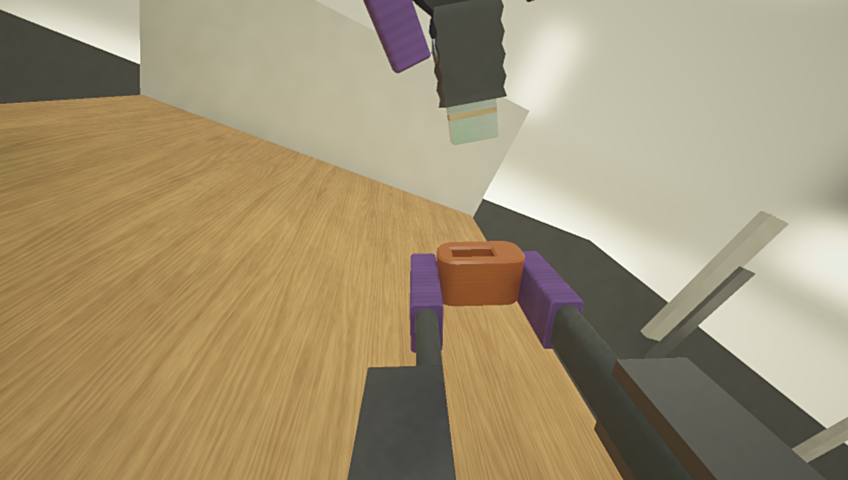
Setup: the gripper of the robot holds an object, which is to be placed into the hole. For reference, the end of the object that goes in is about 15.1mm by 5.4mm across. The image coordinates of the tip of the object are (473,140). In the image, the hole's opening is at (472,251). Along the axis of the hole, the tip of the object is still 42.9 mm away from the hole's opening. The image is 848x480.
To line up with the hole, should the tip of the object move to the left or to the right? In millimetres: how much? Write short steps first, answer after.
Tip at (473,140), hole at (472,251)
Gap along the axis ≈ 42.9 mm
Pushed straight in, it lands at (466,252)
Its miss has a component of 6.3 px to the left
Scale that way ≈ 2.51 px/mm
Offset = 6.3 / 2.51 = 2.5 mm
Answer: 2.5 mm right

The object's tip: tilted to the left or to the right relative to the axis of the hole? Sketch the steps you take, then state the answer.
Tip at (473,140)
30 mm back along its center line: (464,34)
If it were straight, that would be at (481,32)
The difference has a component of 16.6 px to the left
At about 3.47 px/mm, that's 16.6 / 3.47 = 4.8 mm
Its rear end leans asin(4.8 / 30) = 9° that way, so its tip points to the right
Answer: Right

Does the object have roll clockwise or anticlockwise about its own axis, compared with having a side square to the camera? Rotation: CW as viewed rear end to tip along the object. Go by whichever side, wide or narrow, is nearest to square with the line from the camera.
Anticlockwise

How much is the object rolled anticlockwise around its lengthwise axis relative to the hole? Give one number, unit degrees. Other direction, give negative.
+2

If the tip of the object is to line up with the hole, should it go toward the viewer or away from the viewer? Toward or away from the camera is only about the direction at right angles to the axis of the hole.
Away

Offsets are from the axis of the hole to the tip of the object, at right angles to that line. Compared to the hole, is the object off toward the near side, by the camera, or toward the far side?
Toward the near side, 1.8 mm.
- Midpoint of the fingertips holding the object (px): (482,28)
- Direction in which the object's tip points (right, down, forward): [0.16, 0.89, 0.42]
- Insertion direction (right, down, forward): [0.00, 0.90, 0.44]
